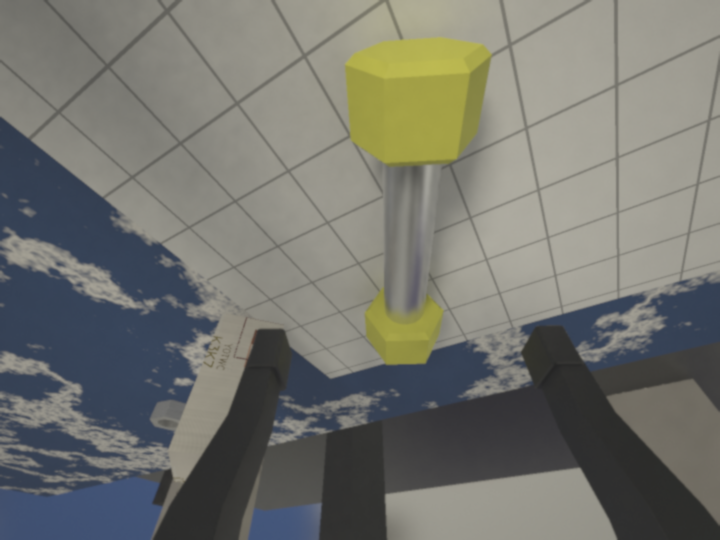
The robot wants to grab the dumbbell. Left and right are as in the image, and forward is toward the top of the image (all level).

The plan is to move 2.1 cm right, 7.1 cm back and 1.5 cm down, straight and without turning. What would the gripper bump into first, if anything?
Nothing
